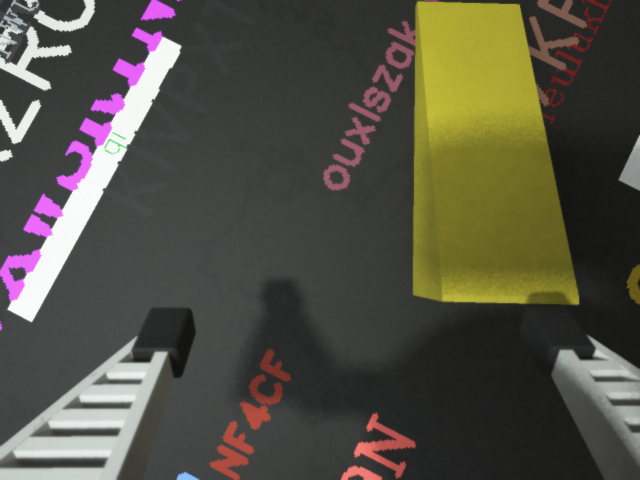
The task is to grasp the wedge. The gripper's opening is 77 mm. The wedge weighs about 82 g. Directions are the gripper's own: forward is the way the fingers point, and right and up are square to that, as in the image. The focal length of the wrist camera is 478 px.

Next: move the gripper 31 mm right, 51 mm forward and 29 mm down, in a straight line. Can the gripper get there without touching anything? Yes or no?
No

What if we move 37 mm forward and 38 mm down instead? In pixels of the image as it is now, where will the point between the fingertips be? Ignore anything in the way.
(345, 335)

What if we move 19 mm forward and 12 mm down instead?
(351, 308)

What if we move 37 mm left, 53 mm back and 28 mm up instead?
(73, 445)
